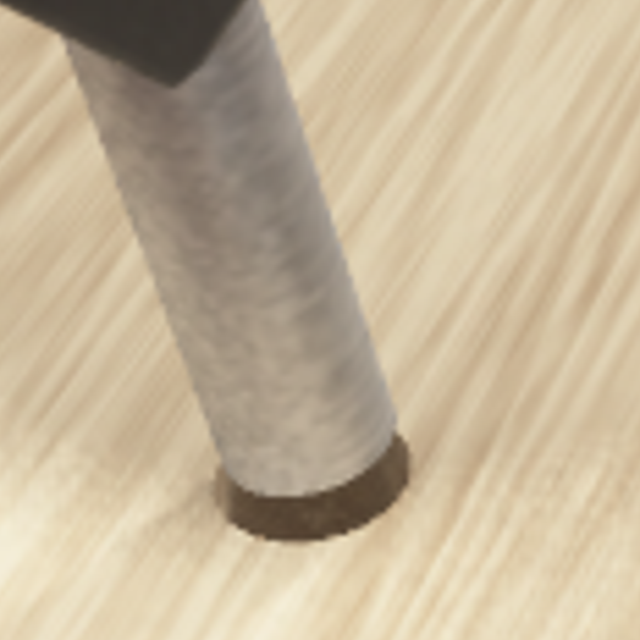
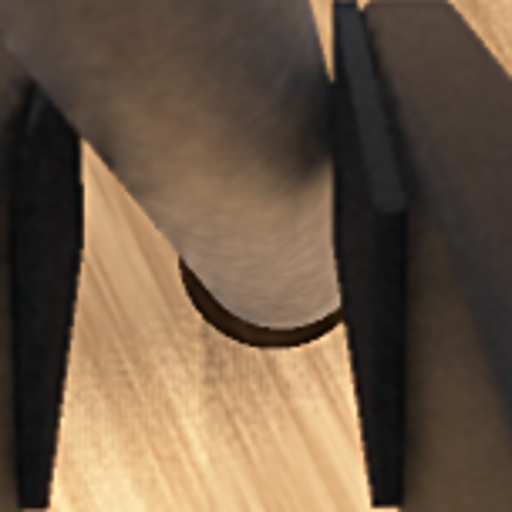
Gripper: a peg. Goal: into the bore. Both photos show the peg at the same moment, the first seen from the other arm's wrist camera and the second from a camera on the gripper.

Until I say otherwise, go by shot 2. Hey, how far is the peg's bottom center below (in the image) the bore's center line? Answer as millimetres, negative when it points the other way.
0

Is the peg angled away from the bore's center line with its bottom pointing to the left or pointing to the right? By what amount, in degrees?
right, 4 degrees

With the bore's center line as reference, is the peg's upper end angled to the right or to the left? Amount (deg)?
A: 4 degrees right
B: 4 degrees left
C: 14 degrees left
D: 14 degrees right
B

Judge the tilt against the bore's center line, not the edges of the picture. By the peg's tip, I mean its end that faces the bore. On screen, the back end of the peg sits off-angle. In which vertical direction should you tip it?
Up
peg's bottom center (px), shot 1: [308, 435]
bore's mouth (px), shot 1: [312, 474]
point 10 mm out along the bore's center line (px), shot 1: [283, 343]
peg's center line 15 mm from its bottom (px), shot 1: [236, 230]
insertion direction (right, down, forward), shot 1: [0.02, 0.73, 0.69]
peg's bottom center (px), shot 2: [281, 239]
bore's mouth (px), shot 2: [274, 252]
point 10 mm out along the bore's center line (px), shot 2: [273, 214]
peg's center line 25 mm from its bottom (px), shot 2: [240, 159]
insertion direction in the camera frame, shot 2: [0.04, 0.35, 0.93]
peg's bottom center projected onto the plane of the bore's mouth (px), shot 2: [281, 251]
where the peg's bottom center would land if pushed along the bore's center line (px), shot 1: [318, 477]
